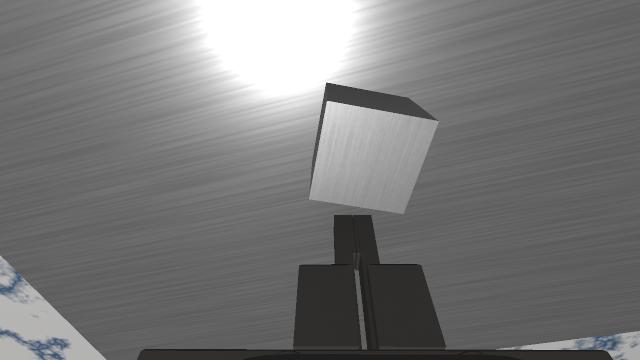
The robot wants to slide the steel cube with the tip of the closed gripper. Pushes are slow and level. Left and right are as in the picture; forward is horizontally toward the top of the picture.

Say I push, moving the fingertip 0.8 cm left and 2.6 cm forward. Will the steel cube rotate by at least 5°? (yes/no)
yes
